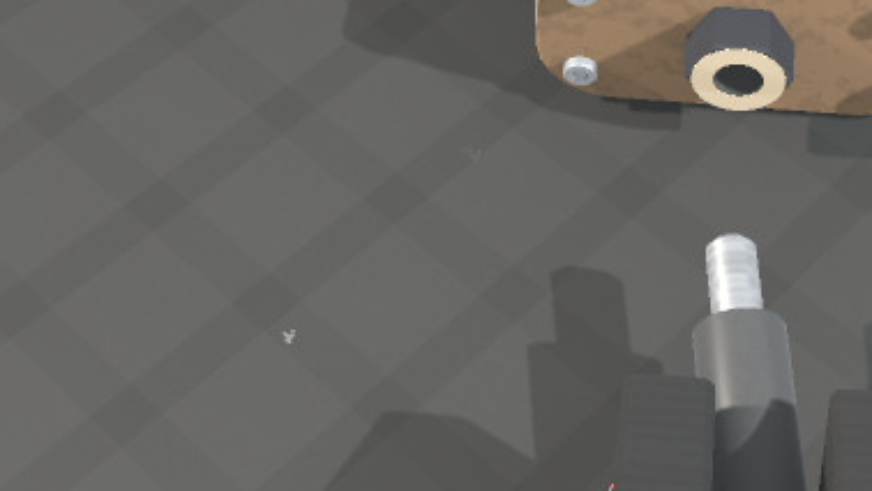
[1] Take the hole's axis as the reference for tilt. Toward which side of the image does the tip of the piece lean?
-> Left
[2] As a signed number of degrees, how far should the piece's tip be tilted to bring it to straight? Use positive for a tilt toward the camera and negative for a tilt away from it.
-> -3°
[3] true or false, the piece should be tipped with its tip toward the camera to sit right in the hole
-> false
